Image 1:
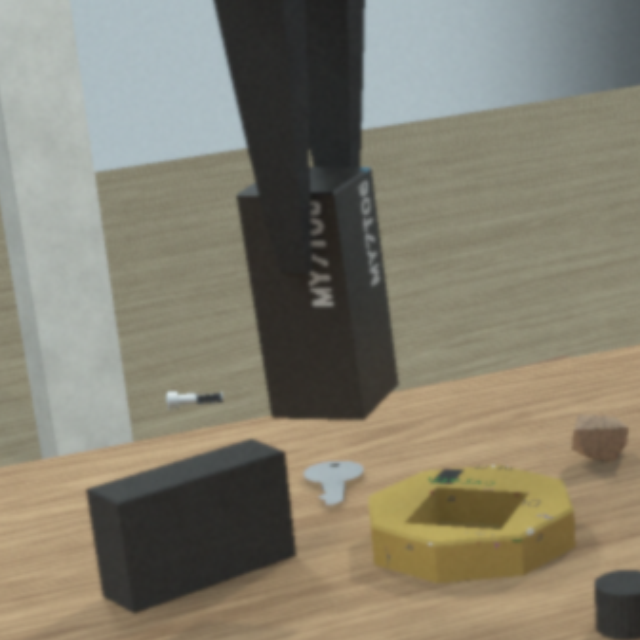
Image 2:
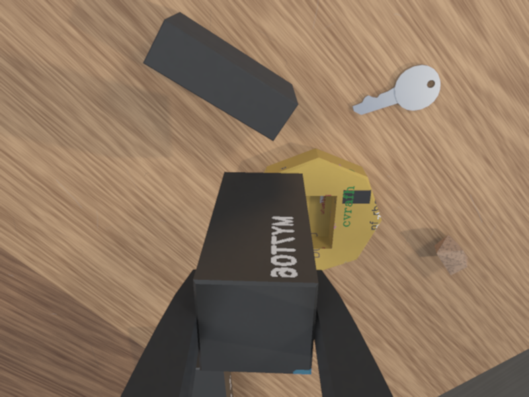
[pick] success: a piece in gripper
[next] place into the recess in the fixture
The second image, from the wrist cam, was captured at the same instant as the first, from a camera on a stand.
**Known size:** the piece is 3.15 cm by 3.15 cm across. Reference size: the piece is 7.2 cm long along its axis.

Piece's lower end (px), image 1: (336, 402)
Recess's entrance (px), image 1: (467, 507)
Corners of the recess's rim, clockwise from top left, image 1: (436, 486), (529, 492), (501, 529), (403, 523)
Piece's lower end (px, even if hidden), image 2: (263, 206)
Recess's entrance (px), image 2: (303, 223)
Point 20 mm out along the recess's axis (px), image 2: (307, 243)
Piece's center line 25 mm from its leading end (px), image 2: (261, 237)
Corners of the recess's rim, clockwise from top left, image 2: (273, 195), (337, 195), (332, 248), (272, 248)
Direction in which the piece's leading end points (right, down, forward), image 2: [0.04, -0.42, 0.90]
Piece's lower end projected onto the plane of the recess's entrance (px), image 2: (262, 165)
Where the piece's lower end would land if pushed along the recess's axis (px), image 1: (348, 526)
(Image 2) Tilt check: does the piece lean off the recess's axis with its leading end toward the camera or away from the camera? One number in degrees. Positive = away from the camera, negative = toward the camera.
+2
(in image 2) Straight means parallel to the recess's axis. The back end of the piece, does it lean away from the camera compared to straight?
No
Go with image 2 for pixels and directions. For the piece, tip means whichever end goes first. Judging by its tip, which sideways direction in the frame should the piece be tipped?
Left
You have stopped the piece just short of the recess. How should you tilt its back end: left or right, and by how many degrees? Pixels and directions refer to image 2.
Right, 2°
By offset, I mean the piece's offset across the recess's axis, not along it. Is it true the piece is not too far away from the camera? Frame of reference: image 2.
Yes
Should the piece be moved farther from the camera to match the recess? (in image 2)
Yes
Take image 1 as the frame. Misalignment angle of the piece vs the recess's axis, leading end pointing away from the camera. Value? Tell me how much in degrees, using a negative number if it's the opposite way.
+1
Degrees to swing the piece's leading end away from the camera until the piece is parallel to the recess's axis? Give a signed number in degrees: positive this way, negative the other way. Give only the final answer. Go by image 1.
-1
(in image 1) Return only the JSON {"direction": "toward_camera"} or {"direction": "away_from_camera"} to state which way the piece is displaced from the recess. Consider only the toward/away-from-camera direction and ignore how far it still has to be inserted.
{"direction": "toward_camera"}
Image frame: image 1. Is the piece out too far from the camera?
No
